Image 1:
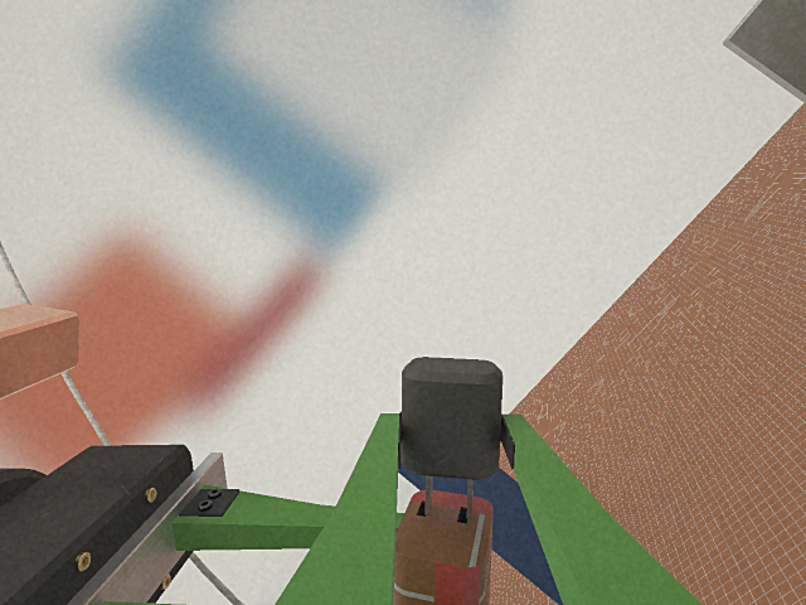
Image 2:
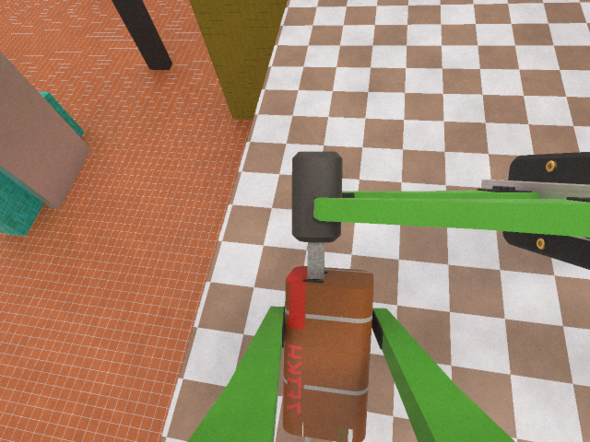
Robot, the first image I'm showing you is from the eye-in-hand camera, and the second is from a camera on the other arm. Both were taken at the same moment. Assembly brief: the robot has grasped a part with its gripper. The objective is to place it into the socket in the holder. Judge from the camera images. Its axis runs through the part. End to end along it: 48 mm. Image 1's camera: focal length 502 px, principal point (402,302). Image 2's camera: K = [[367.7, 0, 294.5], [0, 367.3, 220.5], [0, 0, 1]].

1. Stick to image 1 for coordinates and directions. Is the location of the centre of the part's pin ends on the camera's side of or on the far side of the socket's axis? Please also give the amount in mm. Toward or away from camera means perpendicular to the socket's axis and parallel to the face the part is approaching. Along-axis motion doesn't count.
0 mm

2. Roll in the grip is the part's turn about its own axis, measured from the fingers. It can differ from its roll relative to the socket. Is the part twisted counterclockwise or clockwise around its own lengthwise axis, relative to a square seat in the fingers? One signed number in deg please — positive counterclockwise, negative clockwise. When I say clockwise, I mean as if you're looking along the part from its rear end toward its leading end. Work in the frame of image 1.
-9

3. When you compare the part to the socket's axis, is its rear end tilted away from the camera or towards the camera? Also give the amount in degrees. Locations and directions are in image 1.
away, 1 deg

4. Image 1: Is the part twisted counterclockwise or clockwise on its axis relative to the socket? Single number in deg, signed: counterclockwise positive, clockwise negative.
6

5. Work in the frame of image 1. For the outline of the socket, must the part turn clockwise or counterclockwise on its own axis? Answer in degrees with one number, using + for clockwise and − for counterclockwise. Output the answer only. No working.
6

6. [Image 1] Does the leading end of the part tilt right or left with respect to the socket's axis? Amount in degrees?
0 deg

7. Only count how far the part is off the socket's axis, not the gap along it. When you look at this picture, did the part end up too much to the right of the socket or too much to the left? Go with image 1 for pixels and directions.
right

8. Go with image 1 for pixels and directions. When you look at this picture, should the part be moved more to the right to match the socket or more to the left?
left
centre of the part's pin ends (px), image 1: (448,512)
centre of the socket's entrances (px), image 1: (443,511)
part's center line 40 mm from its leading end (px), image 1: (451,390)
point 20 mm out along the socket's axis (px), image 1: (444,453)
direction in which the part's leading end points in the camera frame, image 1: [0.00, 0.98, 0.19]
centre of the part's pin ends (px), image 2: (316,274)
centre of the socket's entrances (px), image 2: (315,276)
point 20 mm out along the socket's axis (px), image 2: (317,226)
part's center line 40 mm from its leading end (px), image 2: (317,173)
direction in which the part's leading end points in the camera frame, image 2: [0.00, 0.99, 0.14]
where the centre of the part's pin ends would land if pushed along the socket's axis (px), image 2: (316,275)
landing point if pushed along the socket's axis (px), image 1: (448,512)

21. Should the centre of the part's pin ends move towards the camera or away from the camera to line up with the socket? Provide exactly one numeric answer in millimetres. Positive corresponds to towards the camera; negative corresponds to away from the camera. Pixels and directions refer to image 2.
2
